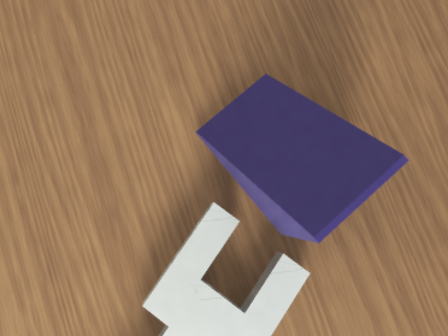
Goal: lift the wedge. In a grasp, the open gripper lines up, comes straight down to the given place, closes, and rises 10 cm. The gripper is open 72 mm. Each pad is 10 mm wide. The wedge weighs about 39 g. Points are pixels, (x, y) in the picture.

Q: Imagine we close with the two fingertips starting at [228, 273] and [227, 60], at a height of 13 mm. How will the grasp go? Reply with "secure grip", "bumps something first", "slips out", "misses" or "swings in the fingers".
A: slips out
